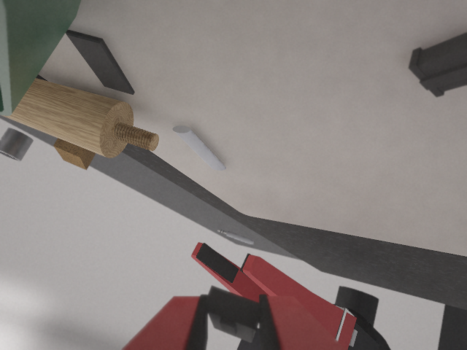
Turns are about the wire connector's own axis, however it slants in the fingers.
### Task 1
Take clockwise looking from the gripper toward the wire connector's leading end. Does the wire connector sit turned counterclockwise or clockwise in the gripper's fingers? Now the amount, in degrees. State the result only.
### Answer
Clockwise, 20°
